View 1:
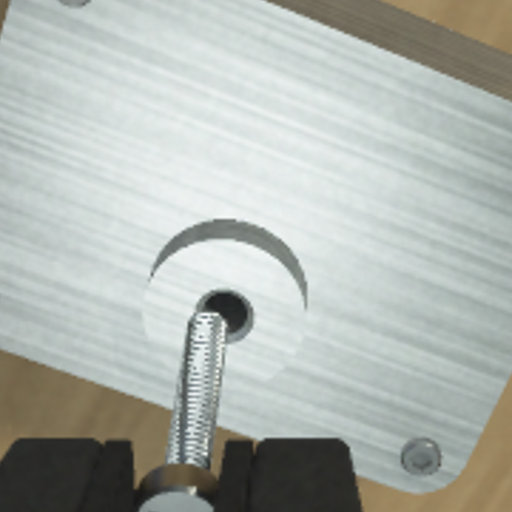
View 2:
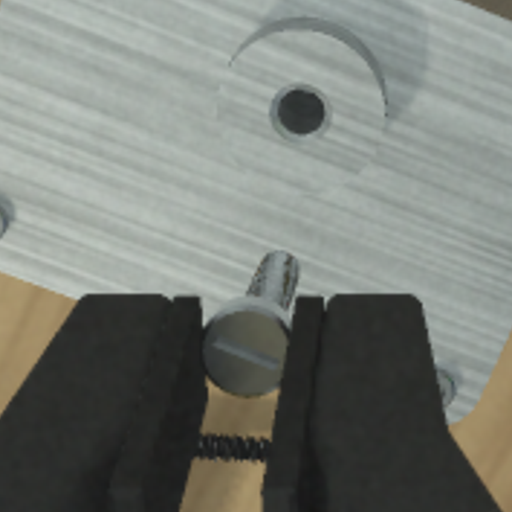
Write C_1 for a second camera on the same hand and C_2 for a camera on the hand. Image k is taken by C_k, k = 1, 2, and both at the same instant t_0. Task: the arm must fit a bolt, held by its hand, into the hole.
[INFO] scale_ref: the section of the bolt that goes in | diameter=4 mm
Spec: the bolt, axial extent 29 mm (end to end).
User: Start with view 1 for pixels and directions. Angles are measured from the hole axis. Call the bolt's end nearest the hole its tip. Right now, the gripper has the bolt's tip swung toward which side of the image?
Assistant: Left

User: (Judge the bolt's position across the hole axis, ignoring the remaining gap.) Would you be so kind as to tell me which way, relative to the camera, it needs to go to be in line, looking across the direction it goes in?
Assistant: Away from the camera

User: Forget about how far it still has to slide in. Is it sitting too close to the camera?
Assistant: Yes

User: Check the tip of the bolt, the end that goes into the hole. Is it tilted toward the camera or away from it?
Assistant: Toward the camera
